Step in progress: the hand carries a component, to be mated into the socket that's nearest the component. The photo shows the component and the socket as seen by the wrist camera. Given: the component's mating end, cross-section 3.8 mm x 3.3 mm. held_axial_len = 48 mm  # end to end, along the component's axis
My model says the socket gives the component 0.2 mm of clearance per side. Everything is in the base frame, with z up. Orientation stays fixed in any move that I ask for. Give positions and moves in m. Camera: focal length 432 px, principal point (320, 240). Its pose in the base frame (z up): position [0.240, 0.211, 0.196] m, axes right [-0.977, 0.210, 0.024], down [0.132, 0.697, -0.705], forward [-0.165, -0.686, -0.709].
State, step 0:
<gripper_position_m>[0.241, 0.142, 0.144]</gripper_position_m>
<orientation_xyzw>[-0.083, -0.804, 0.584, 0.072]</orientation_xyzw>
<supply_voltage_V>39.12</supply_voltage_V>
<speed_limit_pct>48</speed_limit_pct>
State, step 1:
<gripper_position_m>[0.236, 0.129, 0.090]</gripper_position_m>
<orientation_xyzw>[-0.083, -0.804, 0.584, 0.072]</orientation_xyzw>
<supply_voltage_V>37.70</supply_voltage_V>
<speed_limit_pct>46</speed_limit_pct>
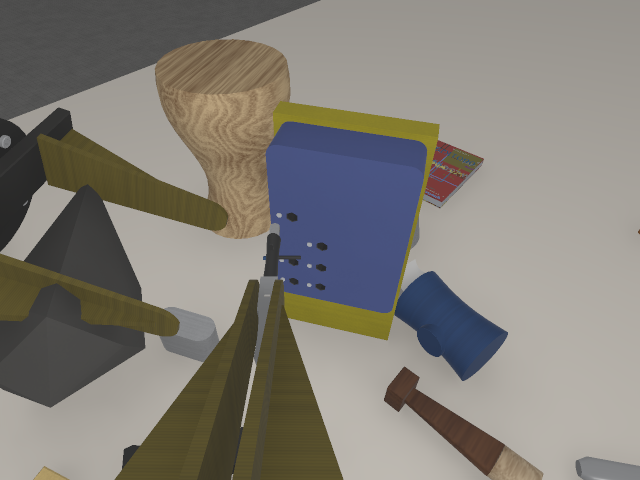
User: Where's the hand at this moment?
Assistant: [0.236, 0.129, 0.090]
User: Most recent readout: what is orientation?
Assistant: [-0.083, -0.804, 0.584, 0.072]
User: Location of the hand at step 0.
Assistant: [0.241, 0.142, 0.144]
